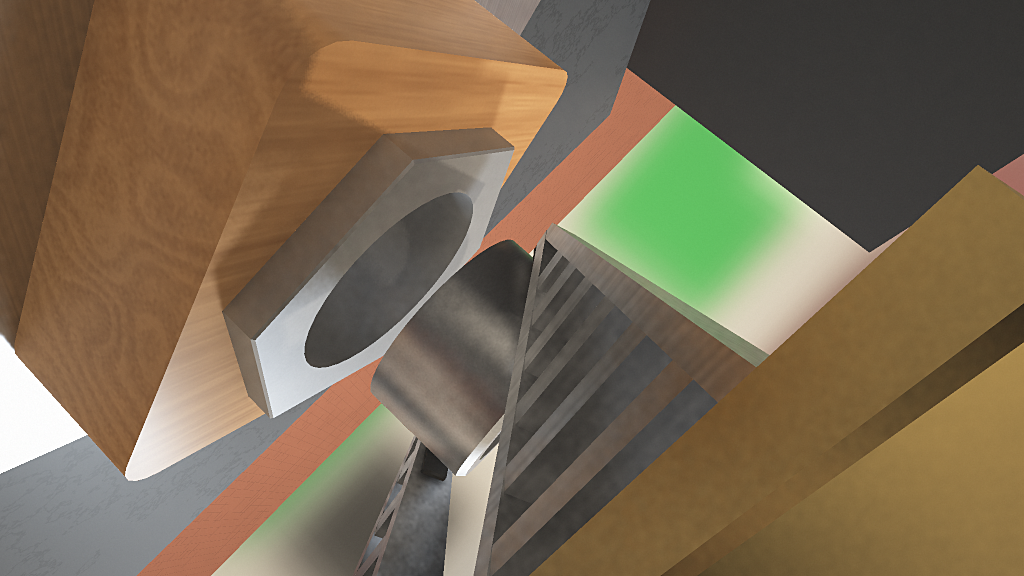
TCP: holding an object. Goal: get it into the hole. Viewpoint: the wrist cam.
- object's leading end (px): (447, 318)
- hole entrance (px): (395, 282)
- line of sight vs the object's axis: 77 deg
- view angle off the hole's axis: 72 deg
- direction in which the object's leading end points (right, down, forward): [-0.74, -0.65, 0.18]
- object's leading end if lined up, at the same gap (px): (442, 326)
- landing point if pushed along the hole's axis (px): (399, 275)
